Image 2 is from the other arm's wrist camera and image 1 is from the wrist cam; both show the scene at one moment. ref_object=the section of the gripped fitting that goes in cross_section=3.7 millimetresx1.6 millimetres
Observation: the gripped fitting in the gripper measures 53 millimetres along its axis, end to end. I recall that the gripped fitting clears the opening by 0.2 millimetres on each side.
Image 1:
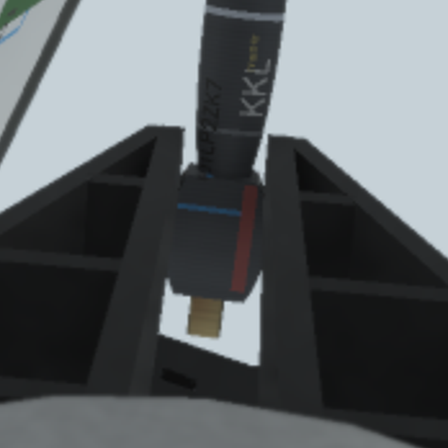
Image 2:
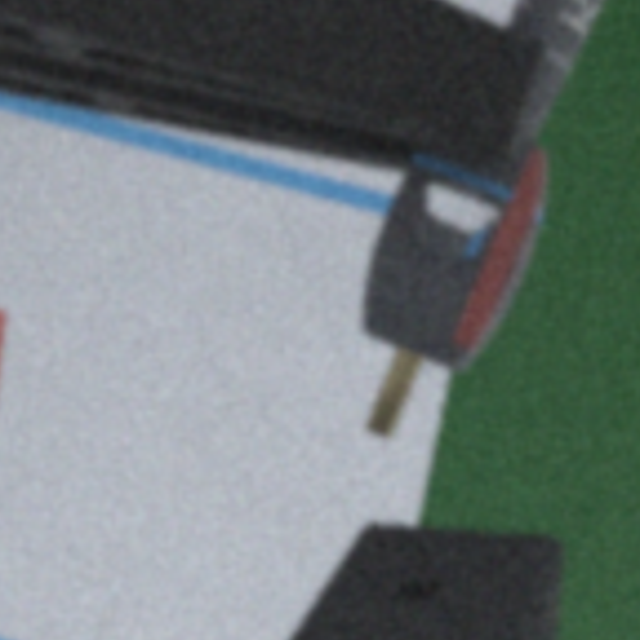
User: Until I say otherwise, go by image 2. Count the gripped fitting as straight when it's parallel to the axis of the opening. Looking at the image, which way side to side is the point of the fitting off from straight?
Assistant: Left

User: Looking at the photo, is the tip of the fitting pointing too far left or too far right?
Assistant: It's pointing too far left.

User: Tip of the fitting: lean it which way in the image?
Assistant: Right

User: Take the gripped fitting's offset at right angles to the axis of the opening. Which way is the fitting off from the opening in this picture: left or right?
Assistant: left

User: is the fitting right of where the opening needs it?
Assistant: no

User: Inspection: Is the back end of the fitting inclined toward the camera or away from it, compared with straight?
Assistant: The back end is inclined 11° away from the camera.

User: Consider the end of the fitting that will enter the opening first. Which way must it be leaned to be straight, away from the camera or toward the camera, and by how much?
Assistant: Away from the camera, 11°

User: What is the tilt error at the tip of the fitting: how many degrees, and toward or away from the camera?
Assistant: 11° toward the camera
